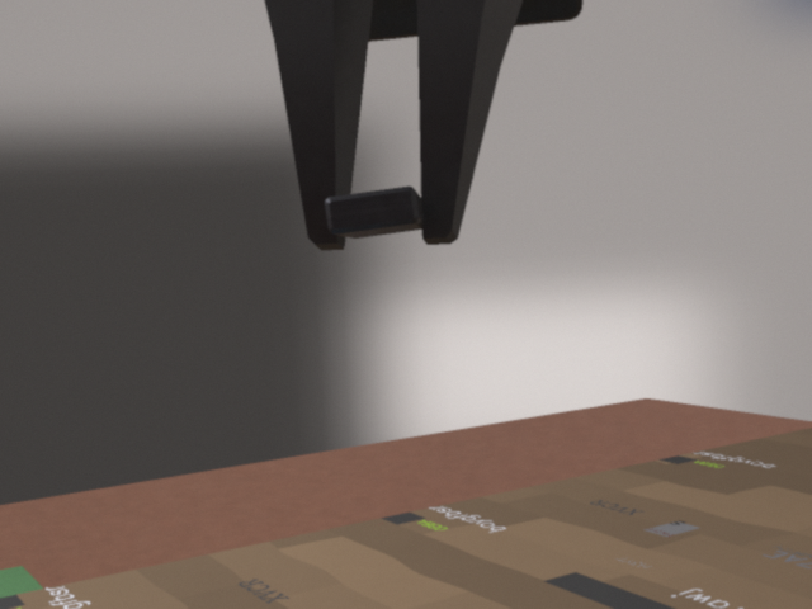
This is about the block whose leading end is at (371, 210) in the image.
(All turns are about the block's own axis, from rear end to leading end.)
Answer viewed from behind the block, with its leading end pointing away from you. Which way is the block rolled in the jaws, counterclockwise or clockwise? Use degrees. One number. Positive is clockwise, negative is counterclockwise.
5
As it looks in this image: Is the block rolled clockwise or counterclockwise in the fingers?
counterclockwise
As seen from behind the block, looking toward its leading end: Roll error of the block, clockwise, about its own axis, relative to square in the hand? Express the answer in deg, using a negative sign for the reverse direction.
5
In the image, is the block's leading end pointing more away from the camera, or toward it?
toward
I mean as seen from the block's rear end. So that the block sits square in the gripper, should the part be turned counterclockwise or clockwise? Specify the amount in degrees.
counterclockwise, 5 degrees
